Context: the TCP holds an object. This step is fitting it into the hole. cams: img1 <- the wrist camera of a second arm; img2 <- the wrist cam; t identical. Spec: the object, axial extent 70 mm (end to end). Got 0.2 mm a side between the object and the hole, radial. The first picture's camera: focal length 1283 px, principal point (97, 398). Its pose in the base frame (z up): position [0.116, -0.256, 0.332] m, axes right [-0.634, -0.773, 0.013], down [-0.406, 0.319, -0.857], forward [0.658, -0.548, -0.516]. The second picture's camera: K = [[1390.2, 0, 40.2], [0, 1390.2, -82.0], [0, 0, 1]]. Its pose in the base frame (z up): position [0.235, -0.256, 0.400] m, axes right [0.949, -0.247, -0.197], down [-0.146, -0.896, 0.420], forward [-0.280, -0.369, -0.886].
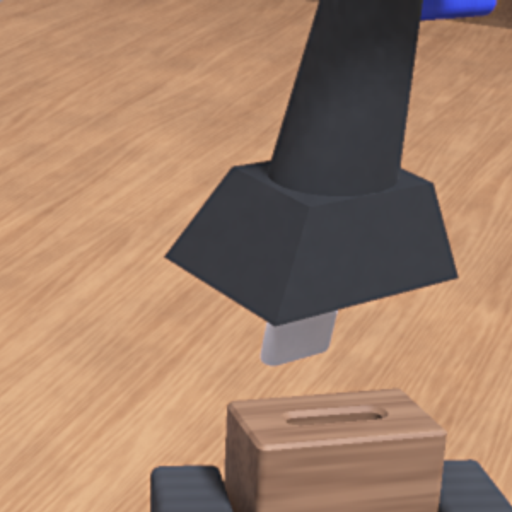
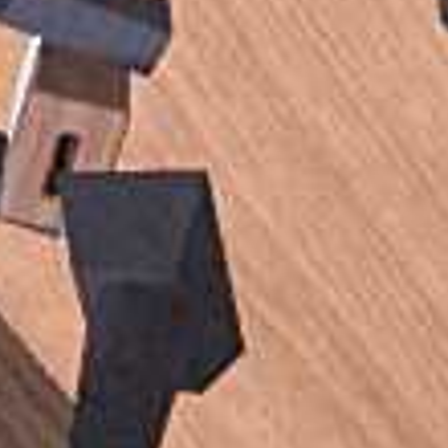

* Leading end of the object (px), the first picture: (294, 354)
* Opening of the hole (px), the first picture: (334, 415)
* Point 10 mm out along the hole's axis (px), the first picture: (341, 322)
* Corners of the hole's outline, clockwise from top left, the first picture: (283, 414), (376, 406), (386, 416), (291, 424)
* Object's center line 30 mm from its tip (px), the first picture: (352, 88)
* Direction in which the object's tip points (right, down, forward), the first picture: [-0.11, 0.86, 0.50]
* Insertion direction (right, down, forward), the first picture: [0.00, 0.92, 0.38]
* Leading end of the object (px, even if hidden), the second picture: (167, 202)
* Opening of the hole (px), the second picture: (62, 168)
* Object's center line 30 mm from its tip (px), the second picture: (123, 400)
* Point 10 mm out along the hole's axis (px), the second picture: (58, 223)
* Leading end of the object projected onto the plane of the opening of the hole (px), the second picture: (167, 193)
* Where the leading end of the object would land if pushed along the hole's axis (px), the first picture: (293, 369)

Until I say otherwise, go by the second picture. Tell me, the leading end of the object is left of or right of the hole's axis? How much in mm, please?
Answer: Right, 12.7 mm

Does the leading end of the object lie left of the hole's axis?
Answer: No

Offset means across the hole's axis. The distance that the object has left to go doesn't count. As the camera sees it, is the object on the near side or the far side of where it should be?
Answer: the far side

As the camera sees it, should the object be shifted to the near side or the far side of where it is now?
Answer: the near side

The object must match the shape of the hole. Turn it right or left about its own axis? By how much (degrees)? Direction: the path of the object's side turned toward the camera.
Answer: Right, 26°

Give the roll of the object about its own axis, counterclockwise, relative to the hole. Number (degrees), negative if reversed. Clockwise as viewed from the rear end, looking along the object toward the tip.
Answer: 26

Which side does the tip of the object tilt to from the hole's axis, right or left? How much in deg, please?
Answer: Right, 10°

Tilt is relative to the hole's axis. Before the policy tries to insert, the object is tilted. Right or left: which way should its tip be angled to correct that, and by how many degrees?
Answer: Left, 10 degrees

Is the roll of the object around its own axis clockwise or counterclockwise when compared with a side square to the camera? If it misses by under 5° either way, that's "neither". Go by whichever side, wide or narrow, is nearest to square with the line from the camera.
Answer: Counterclockwise

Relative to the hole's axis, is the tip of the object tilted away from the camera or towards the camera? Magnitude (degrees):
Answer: Towards, 3°

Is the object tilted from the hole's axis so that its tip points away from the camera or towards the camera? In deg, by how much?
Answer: Towards, 3°

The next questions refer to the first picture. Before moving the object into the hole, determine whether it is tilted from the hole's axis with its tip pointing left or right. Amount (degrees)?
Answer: Left, 8°

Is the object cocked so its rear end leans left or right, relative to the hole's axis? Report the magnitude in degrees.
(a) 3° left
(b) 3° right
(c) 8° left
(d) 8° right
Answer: d

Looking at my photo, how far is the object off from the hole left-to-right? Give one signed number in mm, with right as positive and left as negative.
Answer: -4.6 mm

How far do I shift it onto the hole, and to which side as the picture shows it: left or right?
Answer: 4.6 mm to the right

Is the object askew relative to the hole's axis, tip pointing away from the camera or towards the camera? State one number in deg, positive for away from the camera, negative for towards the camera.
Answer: 6
